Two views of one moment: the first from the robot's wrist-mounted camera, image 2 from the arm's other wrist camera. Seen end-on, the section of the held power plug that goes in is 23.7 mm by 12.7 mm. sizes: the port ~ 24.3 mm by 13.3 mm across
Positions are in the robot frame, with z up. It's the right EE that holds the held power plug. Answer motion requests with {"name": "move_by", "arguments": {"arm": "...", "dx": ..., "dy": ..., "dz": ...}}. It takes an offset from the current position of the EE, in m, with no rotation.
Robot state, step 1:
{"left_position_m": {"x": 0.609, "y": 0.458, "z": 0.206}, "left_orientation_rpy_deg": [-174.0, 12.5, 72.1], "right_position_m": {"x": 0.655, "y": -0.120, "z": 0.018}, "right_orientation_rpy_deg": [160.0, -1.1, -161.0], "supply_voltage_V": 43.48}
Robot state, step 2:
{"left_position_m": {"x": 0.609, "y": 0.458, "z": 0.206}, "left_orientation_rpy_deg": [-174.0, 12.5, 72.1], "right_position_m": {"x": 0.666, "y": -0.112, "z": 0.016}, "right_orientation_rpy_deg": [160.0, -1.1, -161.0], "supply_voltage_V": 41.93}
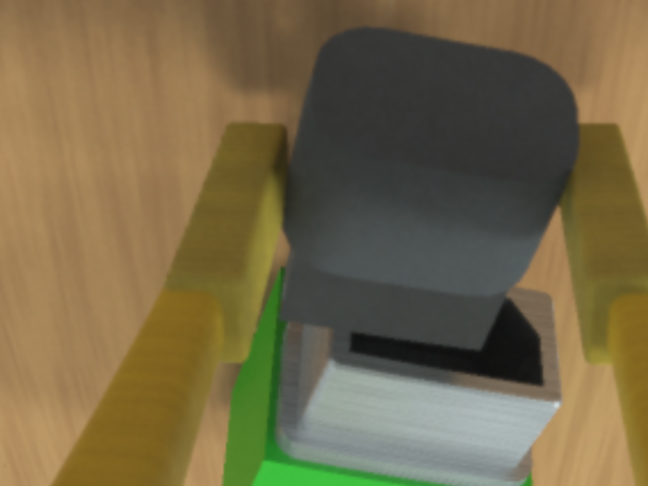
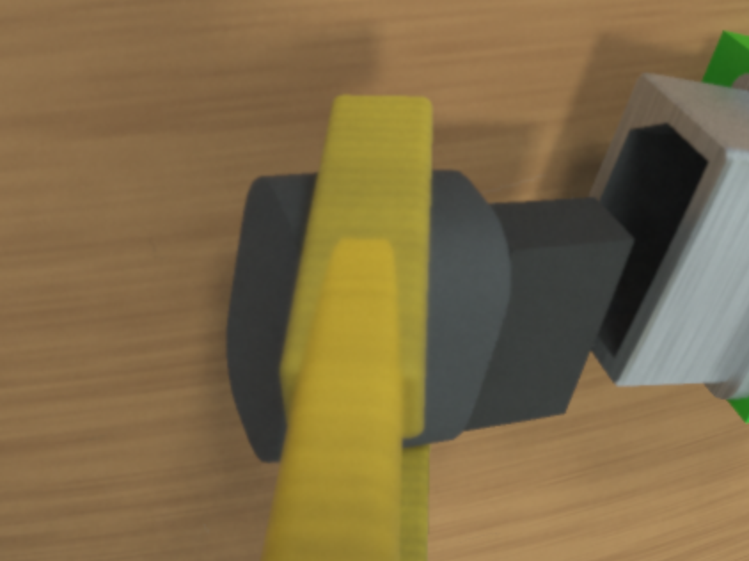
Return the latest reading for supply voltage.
41.93 V
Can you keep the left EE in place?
{"name": "move_by", "arguments": {"arm": "left", "dx": 0.000, "dy": 0.000, "dz": 0.000}}
